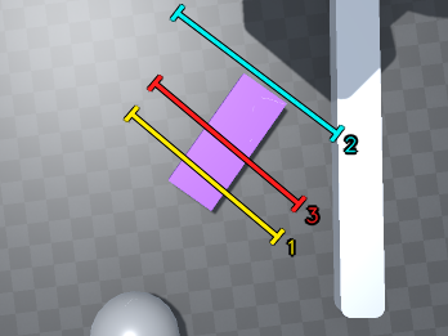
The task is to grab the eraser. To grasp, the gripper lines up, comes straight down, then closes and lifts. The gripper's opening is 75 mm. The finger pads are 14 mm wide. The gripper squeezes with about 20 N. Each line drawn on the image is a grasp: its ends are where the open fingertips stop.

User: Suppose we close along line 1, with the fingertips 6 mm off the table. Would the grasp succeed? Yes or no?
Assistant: Yes
